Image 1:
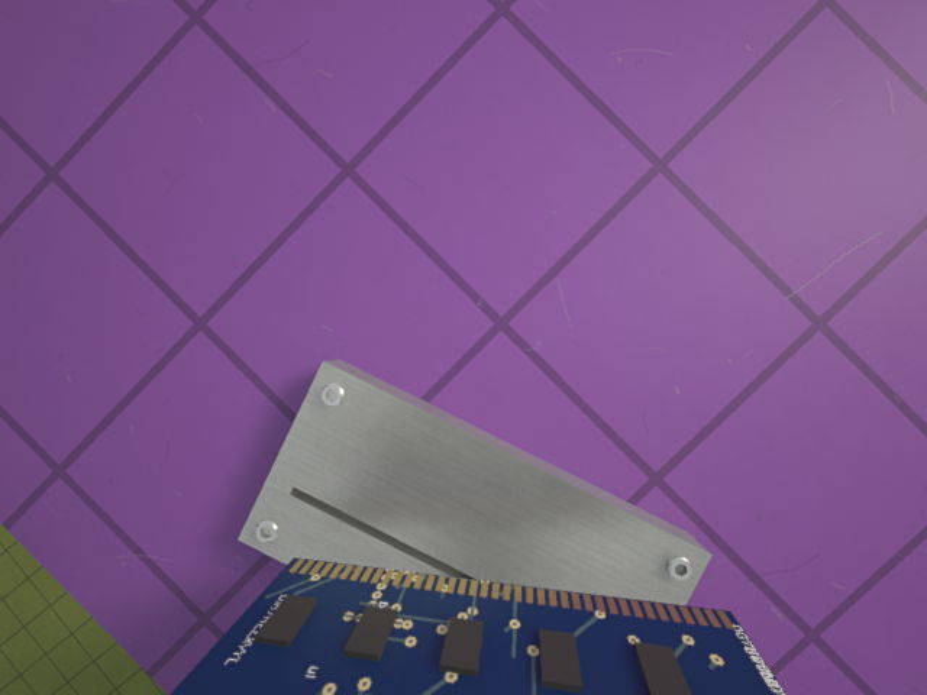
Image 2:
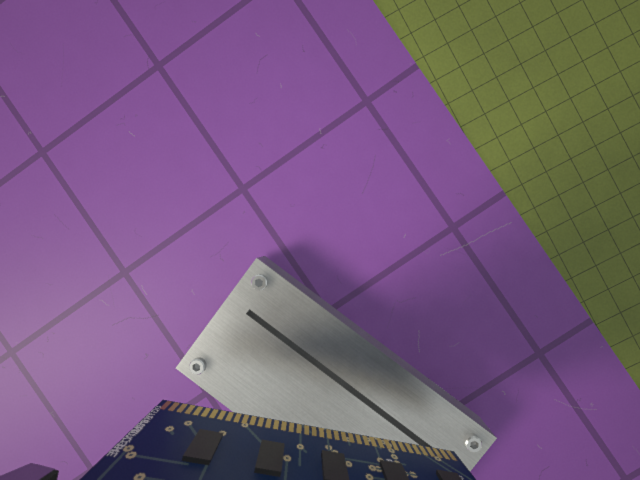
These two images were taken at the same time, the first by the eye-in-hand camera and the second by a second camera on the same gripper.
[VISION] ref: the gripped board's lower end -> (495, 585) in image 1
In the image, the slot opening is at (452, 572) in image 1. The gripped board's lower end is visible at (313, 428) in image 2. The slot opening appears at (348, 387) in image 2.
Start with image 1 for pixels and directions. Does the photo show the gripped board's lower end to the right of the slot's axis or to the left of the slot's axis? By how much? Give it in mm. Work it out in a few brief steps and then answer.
Leading end at (495, 585), slot at (452, 572)
Gap along the axis ≈ 12.9 mm
Pushed straight in, it lands at (494, 547)
Its miss has a component of 40.0 px to the right
Scale that way ≈ 4.56 px/mm
Offset = 40.0 / 4.56 = 8.8 mm
Answer: 8.8 mm right

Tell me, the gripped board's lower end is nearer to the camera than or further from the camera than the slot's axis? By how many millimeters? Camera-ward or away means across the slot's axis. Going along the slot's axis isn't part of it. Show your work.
Image 1: leading end at (495, 585), slot at (452, 572)
Image 2: leading end at (313, 428), slot at (348, 387)
Let g be the gap along the axis, d the offset away from image 1's camera, and s the offset to the right in image 1
s ≈ 8.8 mm
In image 1 it looks 0.9 mm out along the axis: 0.53 g + 0.84 d - 0.07 s = 0.9
In image 2 it looks 9.2 mm out along the axis: 0.51 g - 0.82 d - 0.28 s = 9.2
Solving: g = 12.8 mm, d = -6.3 mm
Answer: 6.3 mm nearer

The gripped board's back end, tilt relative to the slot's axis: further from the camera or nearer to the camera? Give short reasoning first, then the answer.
If it were straight, the gripped board would be seen about 33° from end-on
It's seen about 40° from end-on
Its back end leans 40 - 33 = 7° further from the camera, so its leading end points nearer to the camera
Answer: further

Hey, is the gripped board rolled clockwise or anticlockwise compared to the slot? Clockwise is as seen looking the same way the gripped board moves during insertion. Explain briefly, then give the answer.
Across its leading end, its midline runs from (303, 561) to (718, 612)
Matched to the slot, that would run from (316, 488) to (687, 688)
So it's rolled about 24° anticlockwise
Answer: anticlockwise

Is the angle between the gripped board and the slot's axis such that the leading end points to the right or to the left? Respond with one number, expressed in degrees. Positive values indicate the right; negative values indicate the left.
5
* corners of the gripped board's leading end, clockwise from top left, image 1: (302, 557), (718, 608), (717, 617), (303, 565)
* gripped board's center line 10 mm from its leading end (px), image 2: (314, 457)
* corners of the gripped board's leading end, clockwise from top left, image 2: (170, 400), (447, 449), (446, 455), (168, 406)
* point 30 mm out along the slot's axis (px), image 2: (355, 474)
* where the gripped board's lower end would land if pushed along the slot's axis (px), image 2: (316, 399)

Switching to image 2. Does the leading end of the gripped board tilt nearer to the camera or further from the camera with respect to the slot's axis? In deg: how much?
5 degrees further

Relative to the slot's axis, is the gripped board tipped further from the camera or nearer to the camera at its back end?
nearer
